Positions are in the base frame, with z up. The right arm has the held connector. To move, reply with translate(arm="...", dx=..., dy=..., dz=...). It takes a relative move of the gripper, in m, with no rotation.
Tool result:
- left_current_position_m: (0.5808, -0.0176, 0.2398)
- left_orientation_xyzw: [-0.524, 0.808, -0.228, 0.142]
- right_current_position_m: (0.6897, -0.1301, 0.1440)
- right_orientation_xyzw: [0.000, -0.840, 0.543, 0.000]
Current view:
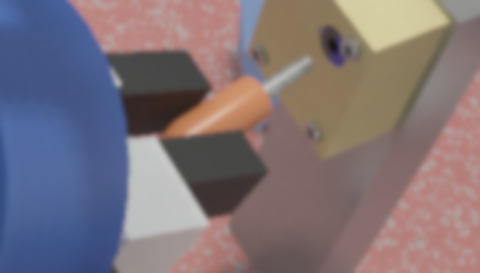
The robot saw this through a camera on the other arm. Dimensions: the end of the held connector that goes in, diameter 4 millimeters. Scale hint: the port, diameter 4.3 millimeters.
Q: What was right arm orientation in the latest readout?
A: [0.000, -0.840, 0.543, 0.000]
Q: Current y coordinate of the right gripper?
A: -0.1301 m
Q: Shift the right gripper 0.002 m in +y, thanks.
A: translate(arm="right", dx=0.0000, dy=0.0020, dz=0.0000)
